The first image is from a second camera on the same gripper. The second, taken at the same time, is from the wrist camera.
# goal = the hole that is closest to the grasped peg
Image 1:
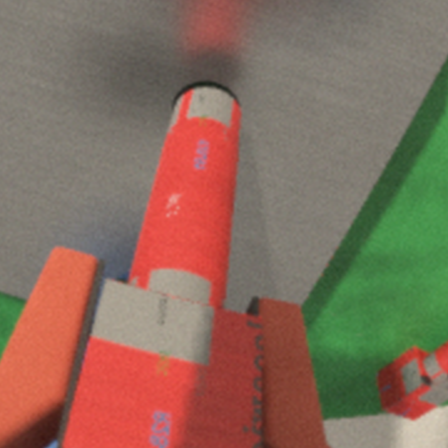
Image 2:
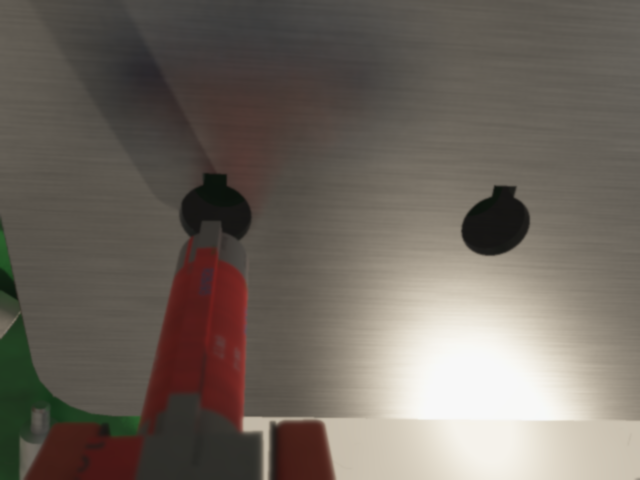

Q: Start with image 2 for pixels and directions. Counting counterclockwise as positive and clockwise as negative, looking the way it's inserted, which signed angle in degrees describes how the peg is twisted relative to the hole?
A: 2°
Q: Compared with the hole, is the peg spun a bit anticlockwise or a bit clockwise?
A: anticlockwise
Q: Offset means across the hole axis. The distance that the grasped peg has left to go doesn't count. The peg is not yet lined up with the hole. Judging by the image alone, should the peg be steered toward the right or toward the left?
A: Toward the left
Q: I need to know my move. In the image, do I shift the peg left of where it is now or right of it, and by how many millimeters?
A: Left of it, 1.3 mm
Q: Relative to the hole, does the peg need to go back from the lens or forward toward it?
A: Forward toward the lens, 4.7 mm.
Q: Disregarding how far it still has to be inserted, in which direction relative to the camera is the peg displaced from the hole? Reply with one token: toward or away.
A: away
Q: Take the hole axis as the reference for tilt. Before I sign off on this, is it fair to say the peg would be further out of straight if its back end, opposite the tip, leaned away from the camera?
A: No
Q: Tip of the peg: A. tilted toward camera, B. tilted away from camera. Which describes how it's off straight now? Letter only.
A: B
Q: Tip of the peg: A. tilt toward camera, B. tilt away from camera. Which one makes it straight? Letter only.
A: A
